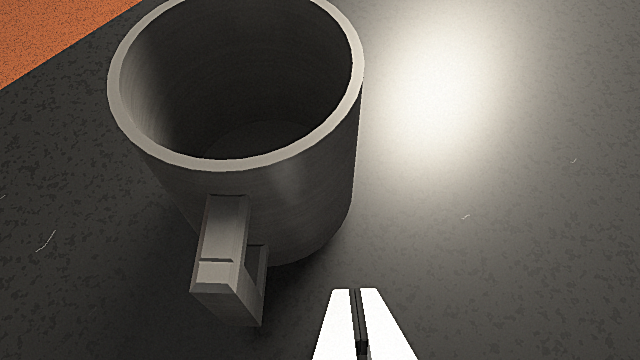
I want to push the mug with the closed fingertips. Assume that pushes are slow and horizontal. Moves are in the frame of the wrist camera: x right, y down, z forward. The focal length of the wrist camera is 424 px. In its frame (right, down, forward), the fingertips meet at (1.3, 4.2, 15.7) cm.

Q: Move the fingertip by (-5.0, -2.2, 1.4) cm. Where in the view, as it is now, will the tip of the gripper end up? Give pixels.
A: (225, 231)

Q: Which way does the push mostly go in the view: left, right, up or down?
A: left

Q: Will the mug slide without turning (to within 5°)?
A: No
